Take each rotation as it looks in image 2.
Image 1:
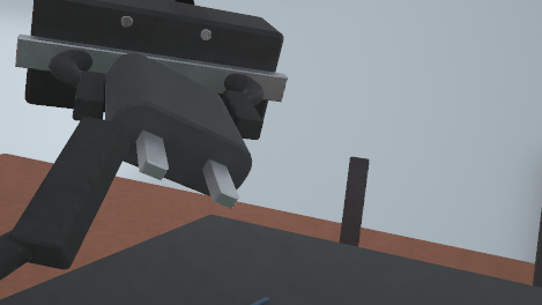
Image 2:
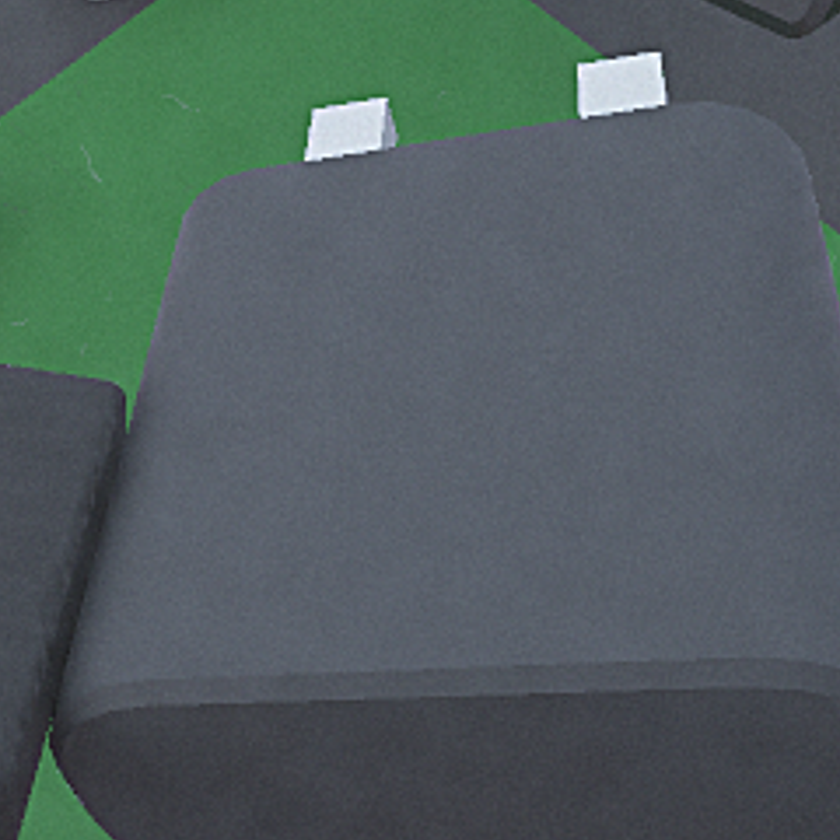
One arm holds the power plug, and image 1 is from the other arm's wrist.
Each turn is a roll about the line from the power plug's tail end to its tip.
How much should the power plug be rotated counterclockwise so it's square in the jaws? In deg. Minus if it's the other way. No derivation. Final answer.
-20
